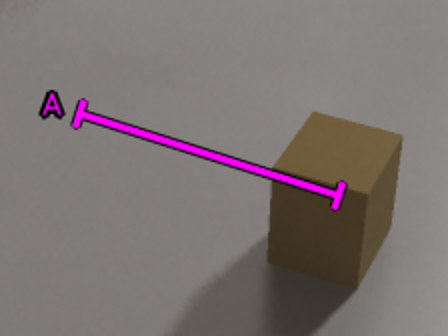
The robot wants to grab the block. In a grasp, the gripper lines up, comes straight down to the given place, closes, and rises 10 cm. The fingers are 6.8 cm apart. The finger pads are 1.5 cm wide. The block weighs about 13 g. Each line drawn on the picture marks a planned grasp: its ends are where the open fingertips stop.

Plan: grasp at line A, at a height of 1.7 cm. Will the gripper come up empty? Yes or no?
Yes
